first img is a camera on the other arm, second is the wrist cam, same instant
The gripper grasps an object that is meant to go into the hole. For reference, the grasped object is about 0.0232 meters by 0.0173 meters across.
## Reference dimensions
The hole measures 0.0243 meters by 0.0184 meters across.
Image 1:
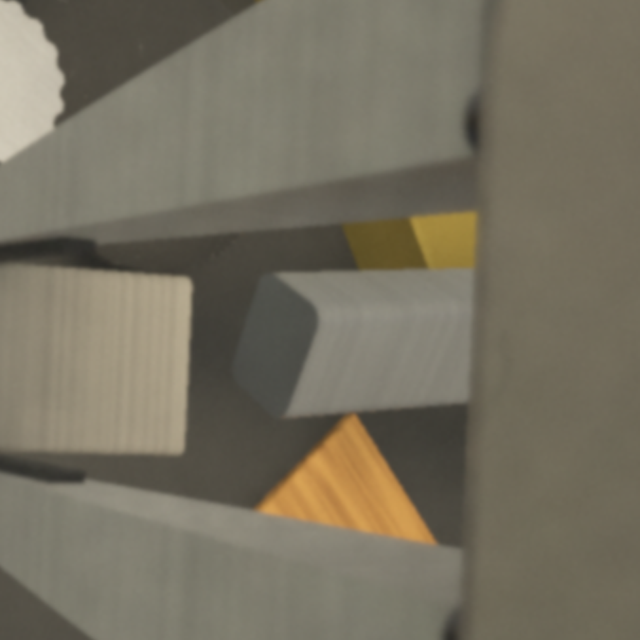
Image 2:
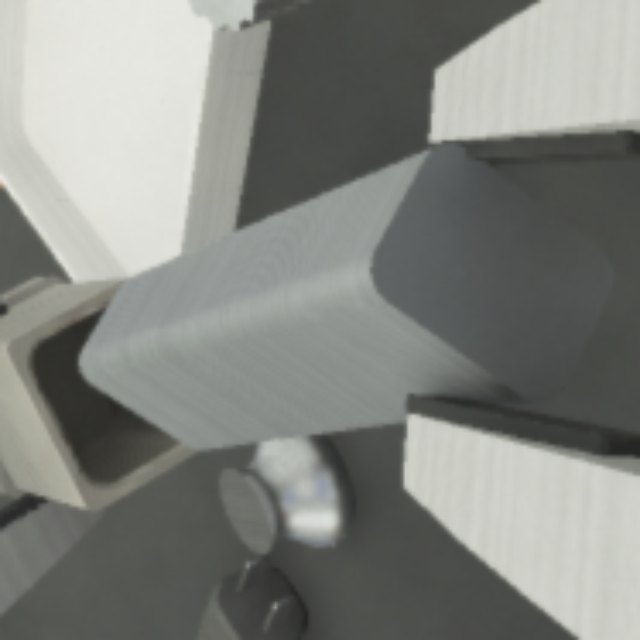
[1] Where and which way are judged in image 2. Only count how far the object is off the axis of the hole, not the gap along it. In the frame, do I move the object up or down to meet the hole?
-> down
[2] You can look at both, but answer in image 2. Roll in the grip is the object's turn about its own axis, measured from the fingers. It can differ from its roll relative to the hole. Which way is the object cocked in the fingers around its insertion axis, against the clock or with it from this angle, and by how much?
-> With the clock, 29°
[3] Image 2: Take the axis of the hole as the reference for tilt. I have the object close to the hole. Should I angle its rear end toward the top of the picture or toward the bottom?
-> Bottom
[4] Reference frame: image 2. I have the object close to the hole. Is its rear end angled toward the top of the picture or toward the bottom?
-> Top
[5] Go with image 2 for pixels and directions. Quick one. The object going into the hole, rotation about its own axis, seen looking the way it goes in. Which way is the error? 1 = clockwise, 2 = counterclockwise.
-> 2
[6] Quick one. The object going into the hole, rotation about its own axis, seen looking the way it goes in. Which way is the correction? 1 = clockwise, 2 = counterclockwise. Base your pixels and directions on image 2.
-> 1
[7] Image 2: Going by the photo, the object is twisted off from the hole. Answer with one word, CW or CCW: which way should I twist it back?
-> CW
